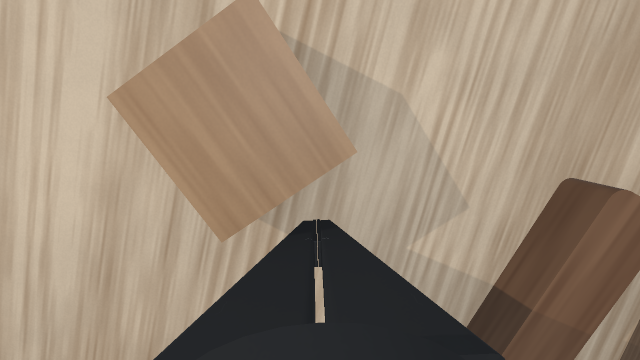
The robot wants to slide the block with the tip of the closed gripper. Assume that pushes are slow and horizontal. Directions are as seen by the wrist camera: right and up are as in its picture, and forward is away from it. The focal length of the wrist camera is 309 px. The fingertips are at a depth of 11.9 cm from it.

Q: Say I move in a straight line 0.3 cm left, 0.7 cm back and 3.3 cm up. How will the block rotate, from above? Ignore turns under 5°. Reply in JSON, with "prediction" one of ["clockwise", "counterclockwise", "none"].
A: {"prediction": "counterclockwise"}

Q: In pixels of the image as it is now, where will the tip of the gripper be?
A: [309, 142]

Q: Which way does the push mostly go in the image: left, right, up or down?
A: up
